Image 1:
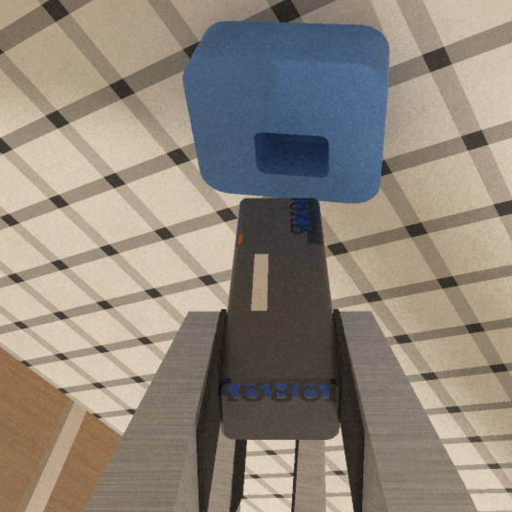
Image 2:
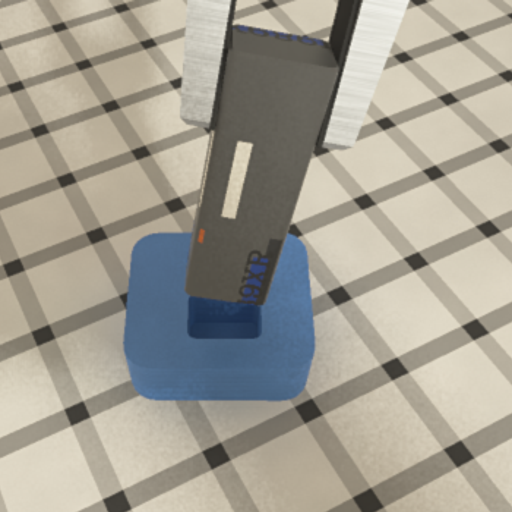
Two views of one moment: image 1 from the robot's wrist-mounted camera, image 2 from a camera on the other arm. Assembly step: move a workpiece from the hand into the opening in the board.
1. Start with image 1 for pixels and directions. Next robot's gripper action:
Swing the workpiece's rear end 7.2° left and 15.7° to the far side, pivoting on its leading end. Shift the workpiece 1.0 mm left and 4.9 mm to the near side. Then push it straight in.
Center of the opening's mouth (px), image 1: [291, 155]
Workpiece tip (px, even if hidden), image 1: [279, 221]
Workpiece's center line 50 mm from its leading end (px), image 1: [279, 347]
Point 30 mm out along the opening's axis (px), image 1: [275, 223]
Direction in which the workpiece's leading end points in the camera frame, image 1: [0.01, -0.44, 0.90]
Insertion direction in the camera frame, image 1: [0.18, -0.64, 0.75]
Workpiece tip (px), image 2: [225, 282]
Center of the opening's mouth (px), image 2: [224, 315]
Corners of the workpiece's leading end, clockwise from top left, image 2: [188, 260], [261, 271], [263, 306], [186, 295]
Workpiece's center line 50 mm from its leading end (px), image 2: [265, 119]
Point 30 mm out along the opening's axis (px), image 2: [225, 257]
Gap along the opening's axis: 24.5 mm
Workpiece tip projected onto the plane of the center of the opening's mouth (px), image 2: [224, 328]
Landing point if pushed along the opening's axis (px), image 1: [292, 166]
